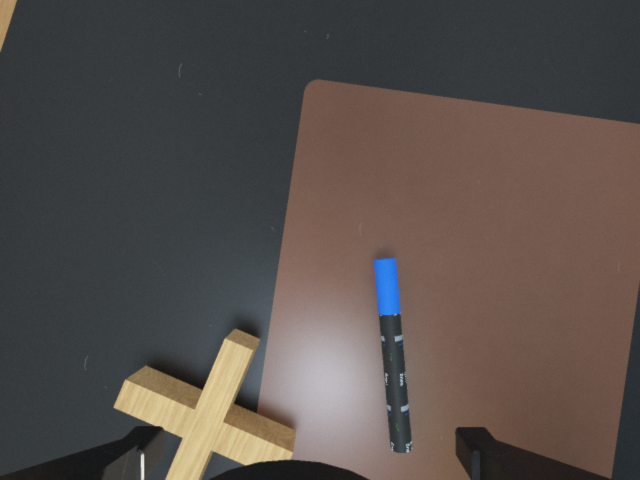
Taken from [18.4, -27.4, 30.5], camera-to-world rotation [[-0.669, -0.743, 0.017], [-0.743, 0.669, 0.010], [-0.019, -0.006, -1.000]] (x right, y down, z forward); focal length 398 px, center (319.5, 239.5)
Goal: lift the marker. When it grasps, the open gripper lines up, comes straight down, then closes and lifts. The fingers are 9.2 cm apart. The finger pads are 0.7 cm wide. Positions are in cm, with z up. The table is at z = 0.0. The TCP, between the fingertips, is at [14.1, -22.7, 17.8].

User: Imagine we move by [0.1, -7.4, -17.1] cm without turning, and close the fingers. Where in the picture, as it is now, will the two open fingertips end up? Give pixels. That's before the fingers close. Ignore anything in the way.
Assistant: [331, 259] and [455, 258]

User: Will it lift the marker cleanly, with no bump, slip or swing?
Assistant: Yes
